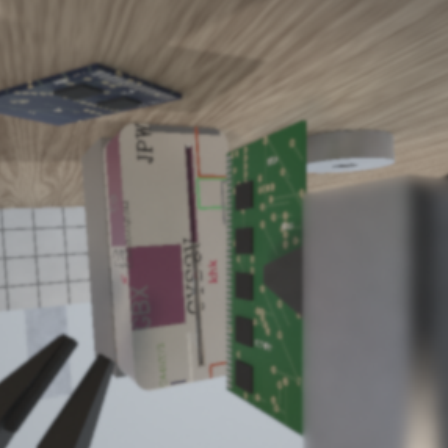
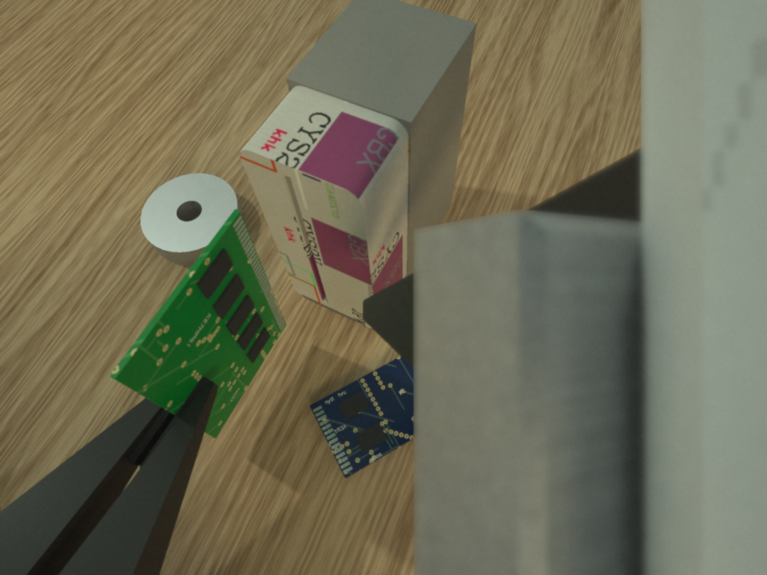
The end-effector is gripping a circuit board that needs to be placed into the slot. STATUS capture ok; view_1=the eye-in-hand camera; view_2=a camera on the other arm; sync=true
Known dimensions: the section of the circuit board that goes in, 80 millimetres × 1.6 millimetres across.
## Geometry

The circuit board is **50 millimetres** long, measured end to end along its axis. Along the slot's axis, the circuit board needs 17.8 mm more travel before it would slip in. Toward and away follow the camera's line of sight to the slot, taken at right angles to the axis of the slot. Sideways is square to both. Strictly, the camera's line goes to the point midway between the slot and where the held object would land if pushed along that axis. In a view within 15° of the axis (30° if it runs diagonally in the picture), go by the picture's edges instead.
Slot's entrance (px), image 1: [195, 256]
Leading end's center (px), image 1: [228, 271]
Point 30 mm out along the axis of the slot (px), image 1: [229, 257]
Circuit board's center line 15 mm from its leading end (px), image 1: [246, 273]
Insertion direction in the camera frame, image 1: [-0.49, 0.00, 0.87]
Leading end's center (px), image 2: [266, 279]
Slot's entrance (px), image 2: [309, 251]
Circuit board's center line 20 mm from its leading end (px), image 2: [232, 329]
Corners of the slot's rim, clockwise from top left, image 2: [284, 179], [290, 181], [326, 300], [322, 298]
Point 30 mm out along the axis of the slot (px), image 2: [262, 321]
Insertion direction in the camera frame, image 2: [0.46, -0.79, 0.40]
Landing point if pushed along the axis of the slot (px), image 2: [295, 238]
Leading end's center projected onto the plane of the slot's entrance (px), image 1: [208, 269]
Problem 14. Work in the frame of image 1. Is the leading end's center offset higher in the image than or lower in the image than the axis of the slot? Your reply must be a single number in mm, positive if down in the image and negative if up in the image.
4.7
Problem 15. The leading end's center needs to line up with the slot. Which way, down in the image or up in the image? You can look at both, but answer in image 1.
Up
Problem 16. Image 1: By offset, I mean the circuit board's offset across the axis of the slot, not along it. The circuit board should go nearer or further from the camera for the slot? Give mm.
Nearer, 5.4 mm.
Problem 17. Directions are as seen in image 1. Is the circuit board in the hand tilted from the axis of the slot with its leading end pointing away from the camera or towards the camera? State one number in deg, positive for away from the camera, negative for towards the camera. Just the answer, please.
1
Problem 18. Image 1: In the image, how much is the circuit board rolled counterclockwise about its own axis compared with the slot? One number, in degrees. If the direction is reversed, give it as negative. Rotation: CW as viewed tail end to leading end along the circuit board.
-4
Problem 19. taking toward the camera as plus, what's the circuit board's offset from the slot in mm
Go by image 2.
+2.7 mm
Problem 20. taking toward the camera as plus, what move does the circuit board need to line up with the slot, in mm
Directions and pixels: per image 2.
-2.7 mm
